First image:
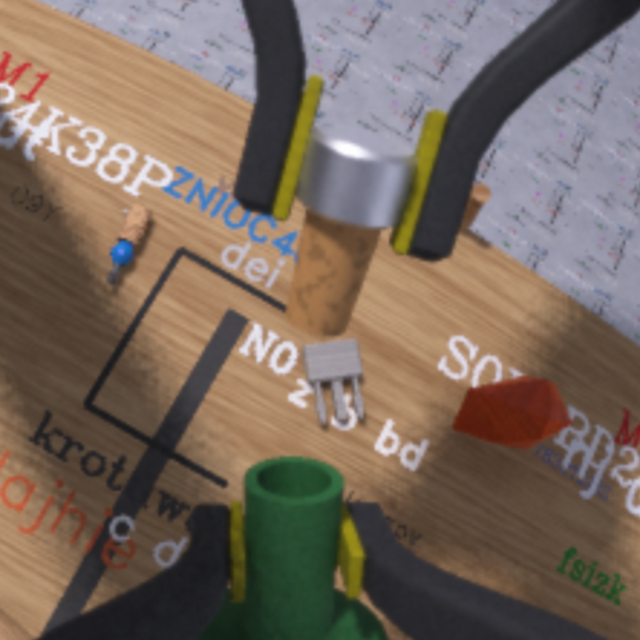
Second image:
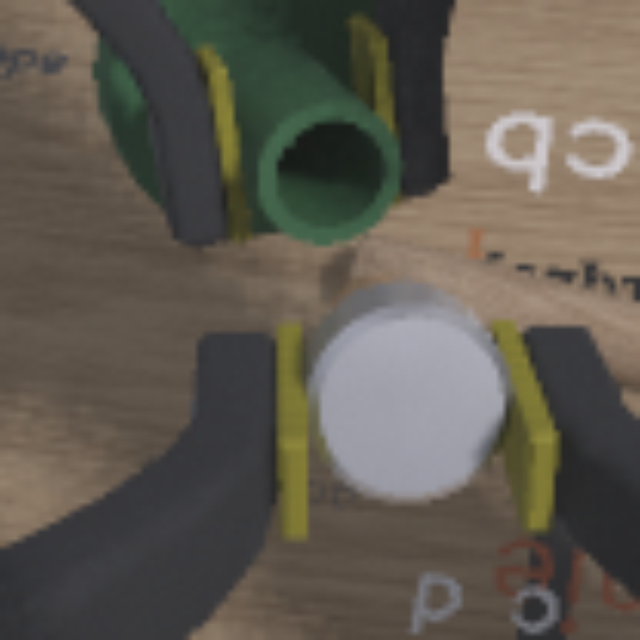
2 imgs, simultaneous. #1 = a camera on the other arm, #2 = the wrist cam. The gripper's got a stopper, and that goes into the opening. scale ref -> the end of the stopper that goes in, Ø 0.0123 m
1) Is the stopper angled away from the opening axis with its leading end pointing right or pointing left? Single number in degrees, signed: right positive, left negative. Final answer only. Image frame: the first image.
-12
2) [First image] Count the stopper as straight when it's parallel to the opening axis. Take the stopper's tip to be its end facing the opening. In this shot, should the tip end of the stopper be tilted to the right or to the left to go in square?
It should be tilted to the right.
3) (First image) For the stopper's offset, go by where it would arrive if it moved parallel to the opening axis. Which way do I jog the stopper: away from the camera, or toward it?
toward
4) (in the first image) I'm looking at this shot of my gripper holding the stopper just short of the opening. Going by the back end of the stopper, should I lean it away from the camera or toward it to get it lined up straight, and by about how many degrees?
Away from the camera, 12°
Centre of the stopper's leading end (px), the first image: [316, 320]
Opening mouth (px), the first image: [294, 478]
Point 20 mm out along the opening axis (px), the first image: [298, 372]
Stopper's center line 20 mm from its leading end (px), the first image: [345, 213]
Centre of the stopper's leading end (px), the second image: [378, 324]
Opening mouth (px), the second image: [330, 174]
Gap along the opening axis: 27 mm
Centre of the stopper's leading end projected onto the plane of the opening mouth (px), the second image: [310, 236]
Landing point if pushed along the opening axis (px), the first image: [309, 460]
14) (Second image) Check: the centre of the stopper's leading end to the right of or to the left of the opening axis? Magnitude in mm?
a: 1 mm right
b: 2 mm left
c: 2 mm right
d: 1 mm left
b
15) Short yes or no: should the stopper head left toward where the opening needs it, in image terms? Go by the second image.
No
